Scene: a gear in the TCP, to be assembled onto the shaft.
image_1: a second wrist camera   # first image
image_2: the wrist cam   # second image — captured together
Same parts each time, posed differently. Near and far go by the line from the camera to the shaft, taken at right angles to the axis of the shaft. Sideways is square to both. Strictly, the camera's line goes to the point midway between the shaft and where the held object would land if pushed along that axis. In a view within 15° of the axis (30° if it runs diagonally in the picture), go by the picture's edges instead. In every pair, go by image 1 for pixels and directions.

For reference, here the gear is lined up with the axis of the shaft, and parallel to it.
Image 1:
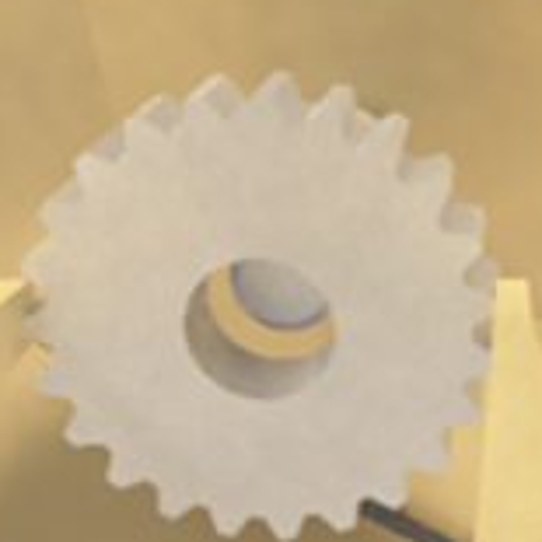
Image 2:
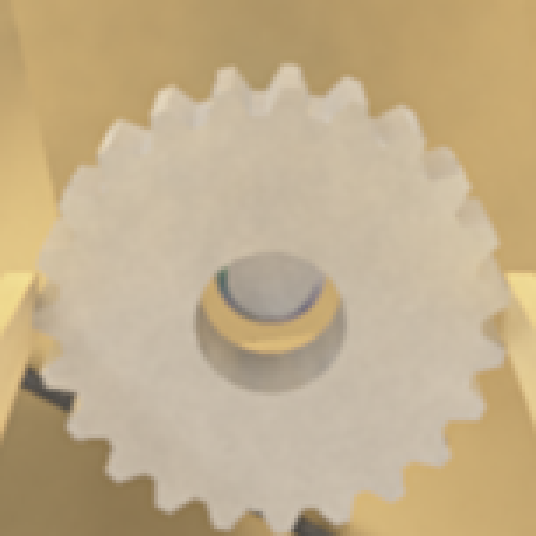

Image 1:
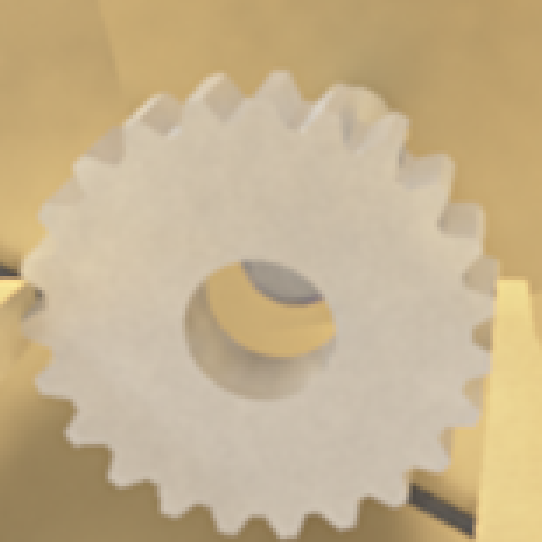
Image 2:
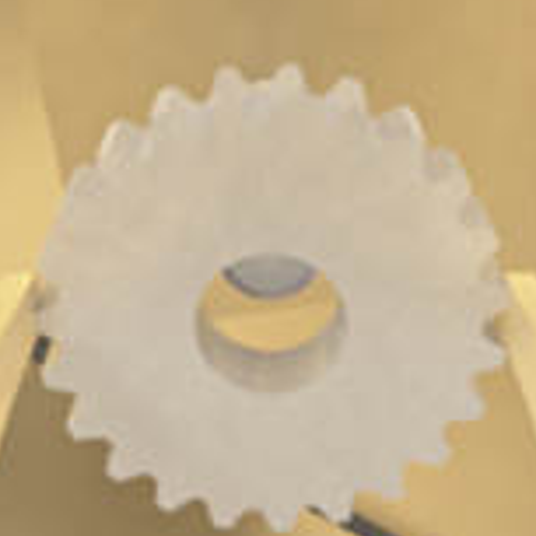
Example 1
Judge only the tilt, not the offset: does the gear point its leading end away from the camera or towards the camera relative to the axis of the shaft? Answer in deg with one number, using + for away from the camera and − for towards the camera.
0
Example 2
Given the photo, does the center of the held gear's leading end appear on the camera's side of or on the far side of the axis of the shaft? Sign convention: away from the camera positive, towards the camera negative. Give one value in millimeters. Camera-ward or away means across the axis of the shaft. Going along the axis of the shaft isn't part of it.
0
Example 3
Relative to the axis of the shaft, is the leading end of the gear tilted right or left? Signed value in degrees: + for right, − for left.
0

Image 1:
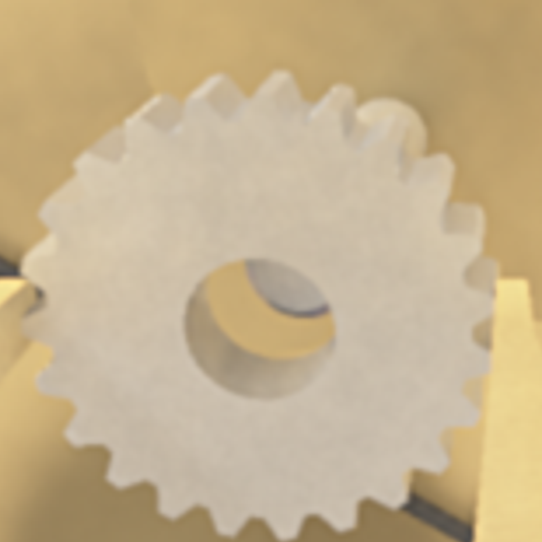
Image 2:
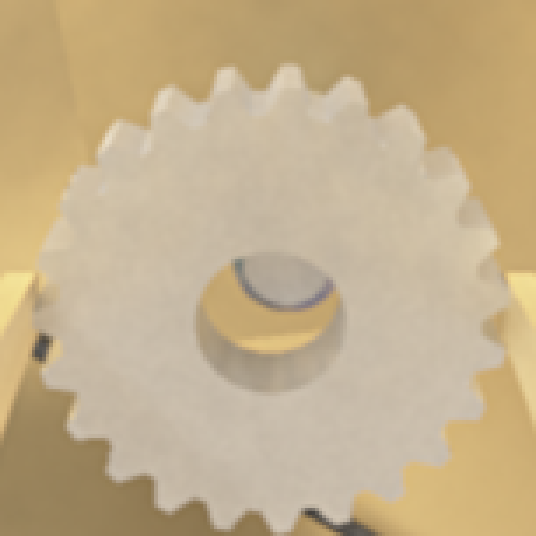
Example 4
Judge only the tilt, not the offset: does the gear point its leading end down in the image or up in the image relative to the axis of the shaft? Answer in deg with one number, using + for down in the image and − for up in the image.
0
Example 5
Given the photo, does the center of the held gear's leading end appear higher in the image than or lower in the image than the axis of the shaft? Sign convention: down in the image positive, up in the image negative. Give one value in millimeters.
+1
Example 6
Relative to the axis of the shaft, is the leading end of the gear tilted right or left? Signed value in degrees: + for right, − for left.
-4

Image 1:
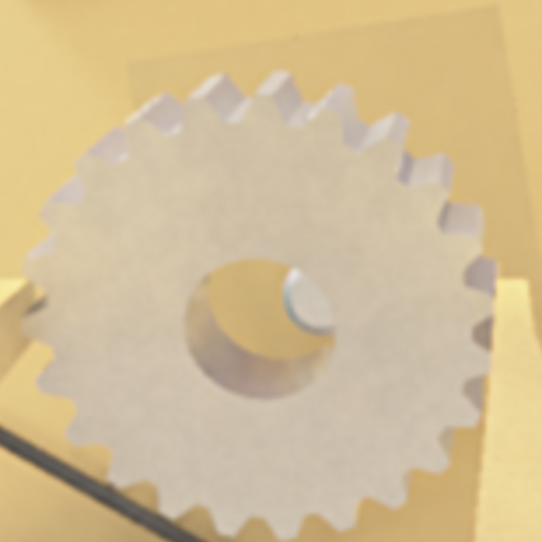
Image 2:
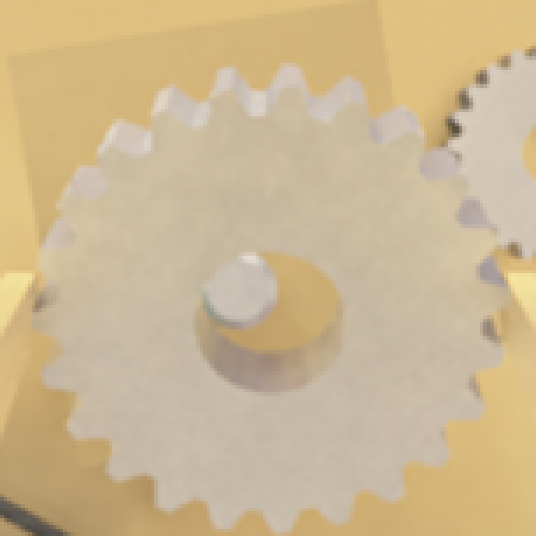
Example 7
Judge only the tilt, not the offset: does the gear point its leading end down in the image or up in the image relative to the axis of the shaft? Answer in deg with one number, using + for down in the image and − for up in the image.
-18
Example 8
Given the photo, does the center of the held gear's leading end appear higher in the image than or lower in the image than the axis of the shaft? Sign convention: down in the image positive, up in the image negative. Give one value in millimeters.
-2
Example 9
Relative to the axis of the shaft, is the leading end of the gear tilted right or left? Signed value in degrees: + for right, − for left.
+4

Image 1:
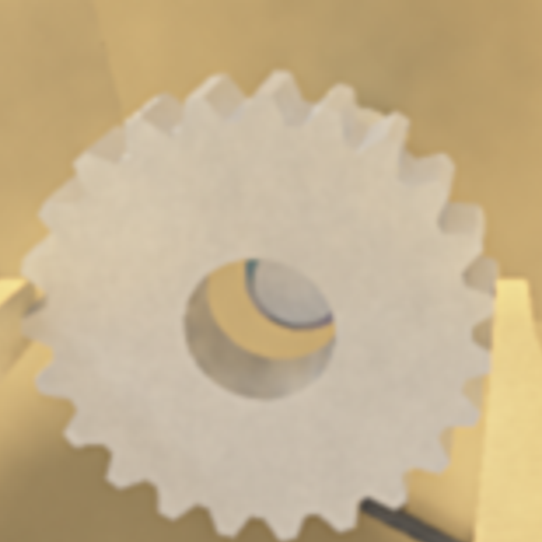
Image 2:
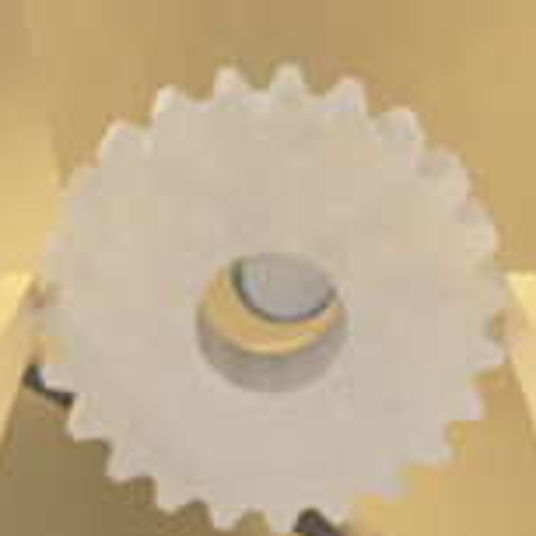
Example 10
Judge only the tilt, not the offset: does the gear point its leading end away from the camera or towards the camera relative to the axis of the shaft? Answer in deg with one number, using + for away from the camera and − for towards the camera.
0
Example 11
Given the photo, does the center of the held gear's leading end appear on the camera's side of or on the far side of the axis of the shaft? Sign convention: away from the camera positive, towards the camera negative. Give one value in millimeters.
+1
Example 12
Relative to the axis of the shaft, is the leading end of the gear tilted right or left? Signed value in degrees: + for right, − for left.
0

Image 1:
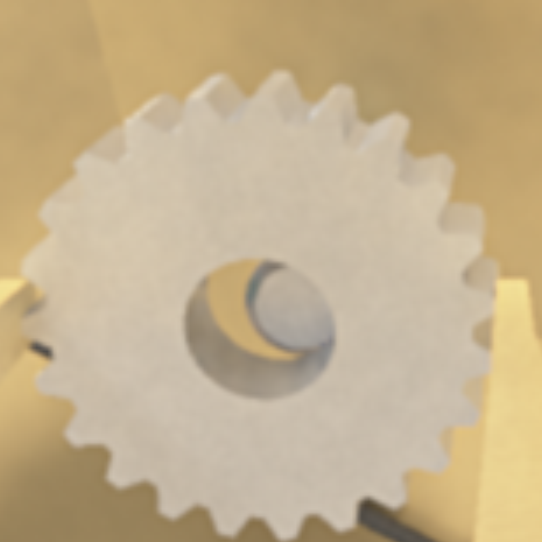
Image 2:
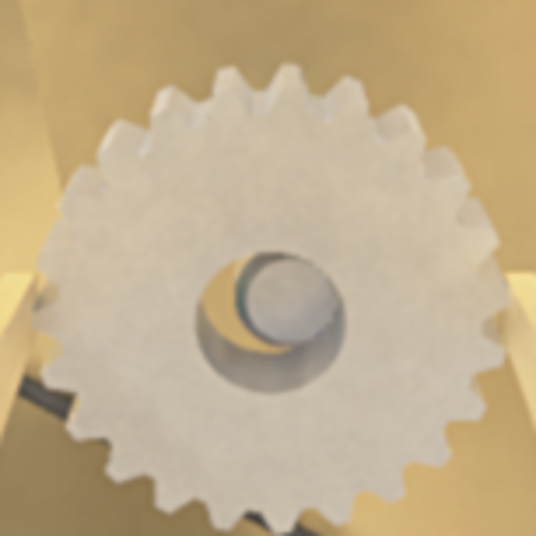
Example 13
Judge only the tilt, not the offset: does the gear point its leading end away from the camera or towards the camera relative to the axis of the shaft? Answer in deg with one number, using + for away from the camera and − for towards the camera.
0
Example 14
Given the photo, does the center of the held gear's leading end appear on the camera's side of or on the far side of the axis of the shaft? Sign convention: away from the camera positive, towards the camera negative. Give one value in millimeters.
0
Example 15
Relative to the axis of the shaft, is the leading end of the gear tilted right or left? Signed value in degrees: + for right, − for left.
0
